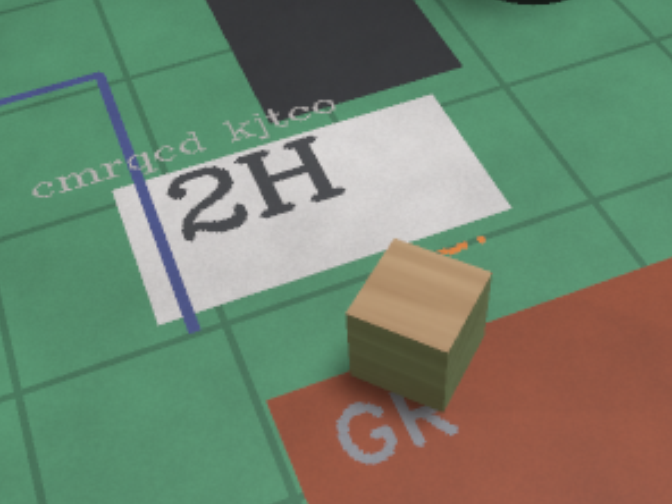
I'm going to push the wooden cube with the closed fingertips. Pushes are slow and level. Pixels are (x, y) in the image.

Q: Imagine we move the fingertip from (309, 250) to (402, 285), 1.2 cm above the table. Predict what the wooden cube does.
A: It slides, and turns clockwise by about 40° (seen from above).
